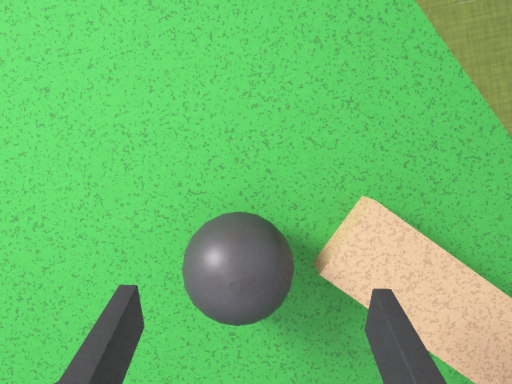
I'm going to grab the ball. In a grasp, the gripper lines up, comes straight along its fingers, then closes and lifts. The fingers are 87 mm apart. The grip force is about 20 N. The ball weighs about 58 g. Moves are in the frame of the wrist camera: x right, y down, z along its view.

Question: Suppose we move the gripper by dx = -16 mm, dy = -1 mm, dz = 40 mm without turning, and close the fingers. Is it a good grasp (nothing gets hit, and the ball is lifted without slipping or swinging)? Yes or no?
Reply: Yes

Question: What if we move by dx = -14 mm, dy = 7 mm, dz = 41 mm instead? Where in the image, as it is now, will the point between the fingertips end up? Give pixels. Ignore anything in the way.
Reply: (226, 293)

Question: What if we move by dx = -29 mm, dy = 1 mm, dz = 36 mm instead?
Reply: (196, 285)

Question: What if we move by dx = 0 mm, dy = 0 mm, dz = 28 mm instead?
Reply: (254, 288)
